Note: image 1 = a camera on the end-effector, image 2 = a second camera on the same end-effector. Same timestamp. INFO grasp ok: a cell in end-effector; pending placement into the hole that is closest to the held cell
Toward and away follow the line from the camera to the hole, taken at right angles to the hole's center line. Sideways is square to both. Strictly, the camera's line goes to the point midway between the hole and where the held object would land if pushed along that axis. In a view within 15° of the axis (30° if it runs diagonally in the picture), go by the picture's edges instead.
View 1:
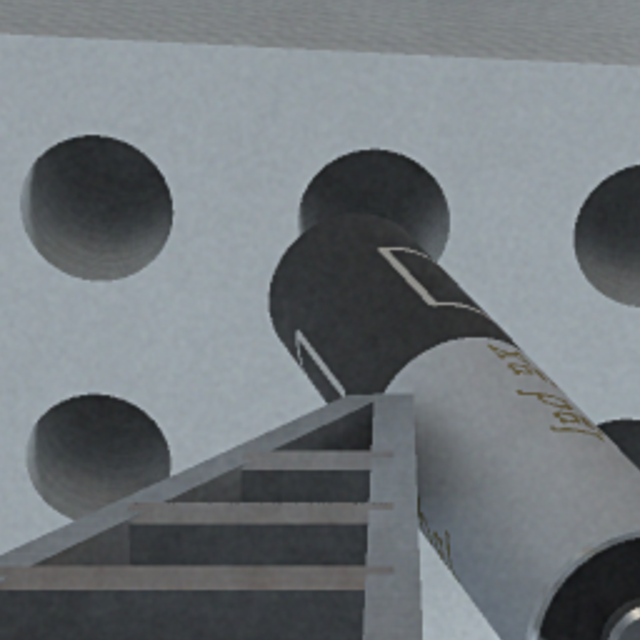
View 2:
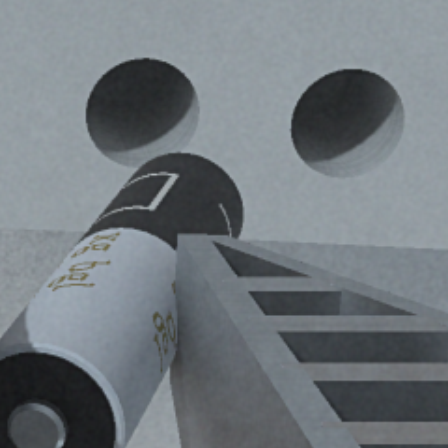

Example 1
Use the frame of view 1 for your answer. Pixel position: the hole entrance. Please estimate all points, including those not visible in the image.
(373,222)

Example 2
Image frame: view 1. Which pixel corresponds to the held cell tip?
(347,290)

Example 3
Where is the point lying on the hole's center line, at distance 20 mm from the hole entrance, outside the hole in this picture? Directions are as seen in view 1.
(371,324)

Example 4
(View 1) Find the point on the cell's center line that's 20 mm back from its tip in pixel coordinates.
(456,419)

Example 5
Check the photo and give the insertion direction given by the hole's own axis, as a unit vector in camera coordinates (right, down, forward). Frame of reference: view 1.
[0.00, -0.43, 0.90]

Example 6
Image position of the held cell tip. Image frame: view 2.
(183,210)

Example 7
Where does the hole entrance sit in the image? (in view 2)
(142,113)

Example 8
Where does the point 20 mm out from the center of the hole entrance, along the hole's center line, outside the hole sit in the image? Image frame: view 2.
(166,180)

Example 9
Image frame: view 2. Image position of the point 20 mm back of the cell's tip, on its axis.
(129,290)

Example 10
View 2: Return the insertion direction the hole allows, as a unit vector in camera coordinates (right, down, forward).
[0.00, -0.38, 0.92]

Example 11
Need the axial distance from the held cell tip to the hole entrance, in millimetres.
20.7

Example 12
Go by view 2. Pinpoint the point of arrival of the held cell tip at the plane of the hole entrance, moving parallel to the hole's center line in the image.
(156,139)

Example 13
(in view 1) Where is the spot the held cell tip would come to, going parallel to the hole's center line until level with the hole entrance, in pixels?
(353,189)

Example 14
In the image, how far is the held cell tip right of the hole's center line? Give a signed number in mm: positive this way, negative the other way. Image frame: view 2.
0.4

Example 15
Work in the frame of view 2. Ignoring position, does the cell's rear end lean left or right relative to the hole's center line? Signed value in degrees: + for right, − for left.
-17

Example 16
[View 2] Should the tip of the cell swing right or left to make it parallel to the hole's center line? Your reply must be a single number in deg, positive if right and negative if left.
-17

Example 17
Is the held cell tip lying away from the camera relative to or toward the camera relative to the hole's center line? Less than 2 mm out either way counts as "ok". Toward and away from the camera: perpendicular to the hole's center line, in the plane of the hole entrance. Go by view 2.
Away

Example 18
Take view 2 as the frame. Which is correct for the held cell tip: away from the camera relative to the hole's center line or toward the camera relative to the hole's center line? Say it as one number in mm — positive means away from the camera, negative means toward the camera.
2.9

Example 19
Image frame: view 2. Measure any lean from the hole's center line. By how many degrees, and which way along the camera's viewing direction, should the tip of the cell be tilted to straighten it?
8° toward the camera

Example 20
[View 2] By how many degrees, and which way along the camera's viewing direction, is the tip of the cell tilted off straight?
8° away from the camera
